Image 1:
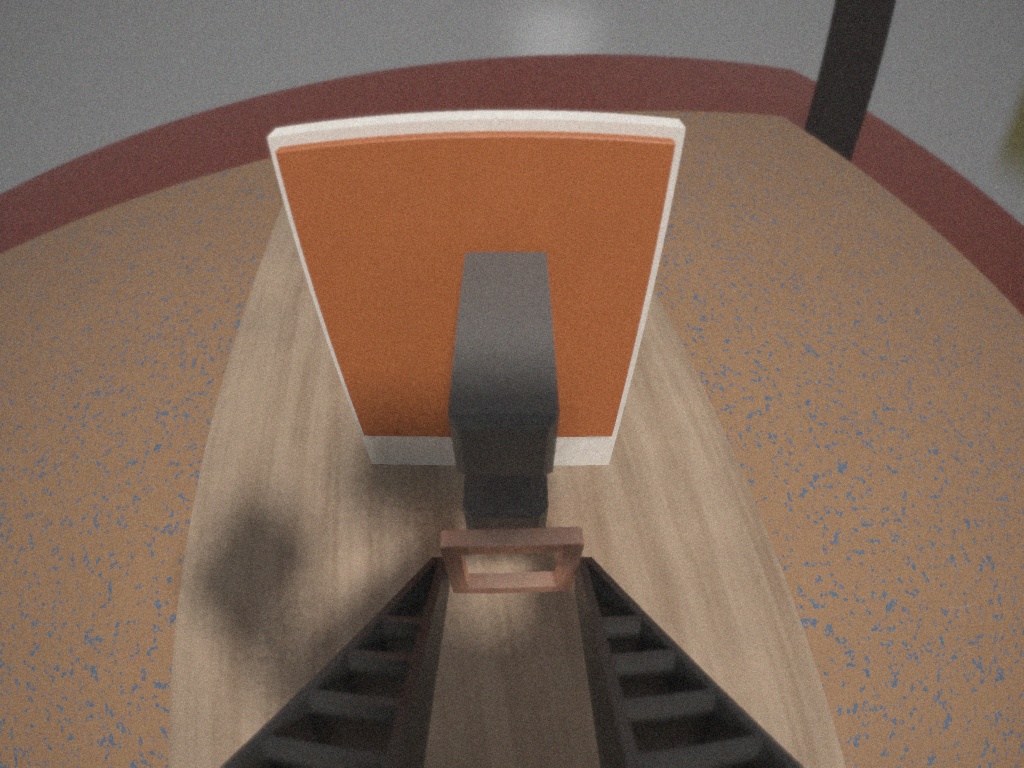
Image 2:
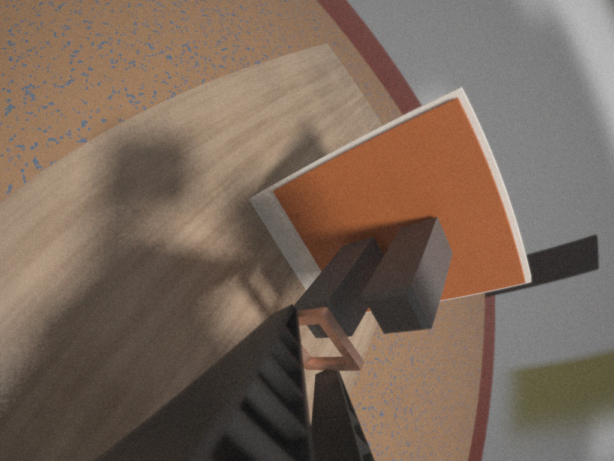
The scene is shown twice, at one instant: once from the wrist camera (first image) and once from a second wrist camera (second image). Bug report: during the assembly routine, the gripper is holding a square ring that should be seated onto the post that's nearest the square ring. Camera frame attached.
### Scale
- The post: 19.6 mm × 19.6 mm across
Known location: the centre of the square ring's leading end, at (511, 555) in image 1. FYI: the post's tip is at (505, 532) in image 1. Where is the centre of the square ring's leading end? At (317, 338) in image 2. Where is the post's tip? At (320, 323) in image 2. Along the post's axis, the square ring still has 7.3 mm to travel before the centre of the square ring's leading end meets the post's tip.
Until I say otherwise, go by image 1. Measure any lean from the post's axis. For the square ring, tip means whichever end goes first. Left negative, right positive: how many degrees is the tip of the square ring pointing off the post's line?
-2°
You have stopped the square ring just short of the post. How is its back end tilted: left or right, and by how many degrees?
Right, 2°
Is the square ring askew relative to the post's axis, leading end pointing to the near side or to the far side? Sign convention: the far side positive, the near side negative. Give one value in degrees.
+1
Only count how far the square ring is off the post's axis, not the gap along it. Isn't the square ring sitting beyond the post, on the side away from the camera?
No
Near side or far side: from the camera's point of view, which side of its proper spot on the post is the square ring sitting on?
Near side
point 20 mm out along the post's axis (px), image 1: (505, 610)
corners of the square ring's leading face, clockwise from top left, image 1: (439, 528), (583, 525), (569, 576), (453, 578)
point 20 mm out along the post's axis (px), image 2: (294, 359)
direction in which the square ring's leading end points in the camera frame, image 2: [0.47, -0.49, 0.73]
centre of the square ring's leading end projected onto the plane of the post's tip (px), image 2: (326, 326)
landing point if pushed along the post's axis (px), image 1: (511, 527)
